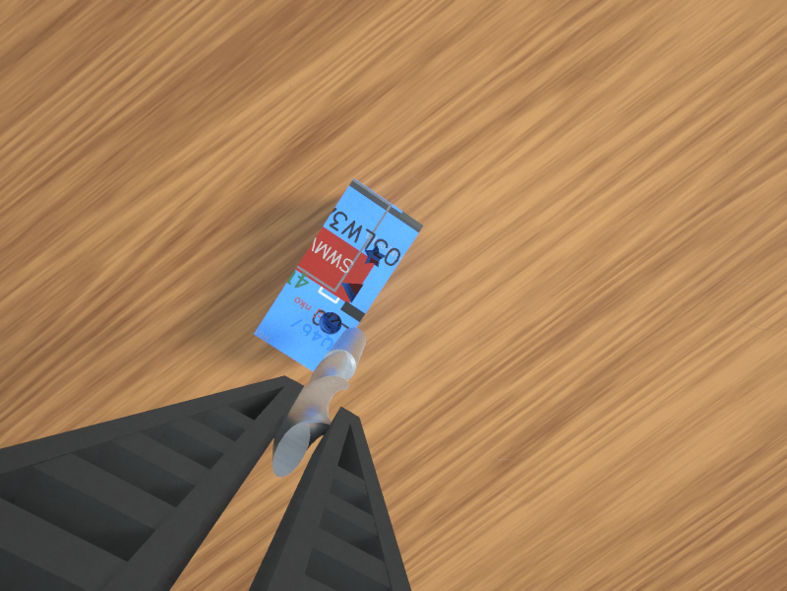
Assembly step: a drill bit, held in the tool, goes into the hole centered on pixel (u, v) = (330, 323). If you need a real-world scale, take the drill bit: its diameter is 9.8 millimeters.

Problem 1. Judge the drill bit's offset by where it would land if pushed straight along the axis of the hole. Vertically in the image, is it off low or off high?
Low

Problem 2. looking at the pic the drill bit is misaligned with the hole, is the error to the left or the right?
to the right

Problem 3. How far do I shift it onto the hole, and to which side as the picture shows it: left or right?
13.3 mm to the left
